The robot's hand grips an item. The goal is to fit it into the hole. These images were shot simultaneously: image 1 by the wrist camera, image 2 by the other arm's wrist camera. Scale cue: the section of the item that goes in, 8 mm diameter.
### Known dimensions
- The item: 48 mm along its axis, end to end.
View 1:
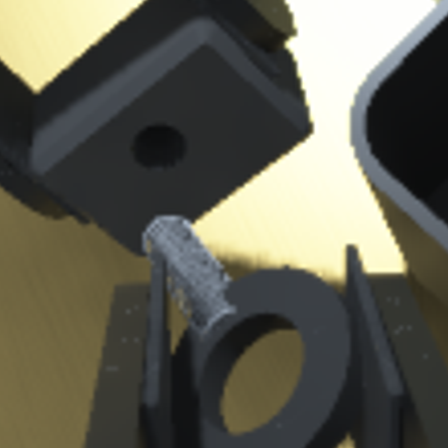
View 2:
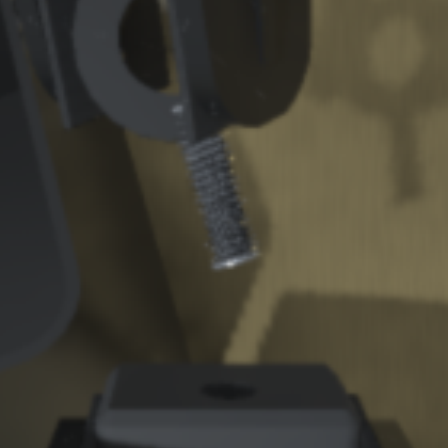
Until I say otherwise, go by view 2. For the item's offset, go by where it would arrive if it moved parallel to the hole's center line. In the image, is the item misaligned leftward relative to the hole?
No

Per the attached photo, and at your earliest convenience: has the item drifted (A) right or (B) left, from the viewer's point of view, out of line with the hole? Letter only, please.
A

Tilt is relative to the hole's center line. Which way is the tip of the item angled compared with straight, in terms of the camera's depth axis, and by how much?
Toward the camera, 7°

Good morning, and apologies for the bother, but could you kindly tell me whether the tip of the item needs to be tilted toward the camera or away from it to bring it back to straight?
Away

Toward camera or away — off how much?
1 mm away from the camera.

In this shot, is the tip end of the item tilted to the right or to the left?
It's tilted to the right.

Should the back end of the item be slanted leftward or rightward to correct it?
It should be slanted rightward.
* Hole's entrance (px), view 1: (159, 147)
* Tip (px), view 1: (166, 236)
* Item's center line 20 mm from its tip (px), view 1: (218, 315)
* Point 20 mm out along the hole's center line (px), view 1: (166, 227)
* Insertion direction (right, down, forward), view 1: [-0.08, -0.61, 0.78]
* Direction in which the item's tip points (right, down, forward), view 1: [-0.37, -0.50, 0.79]
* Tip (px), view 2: (237, 261)
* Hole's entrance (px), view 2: (228, 390)
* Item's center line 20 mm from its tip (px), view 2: (200, 131)
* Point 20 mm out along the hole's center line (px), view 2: (230, 263)
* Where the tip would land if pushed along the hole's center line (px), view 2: (235, 387)
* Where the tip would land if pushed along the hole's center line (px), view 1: (159, 156)
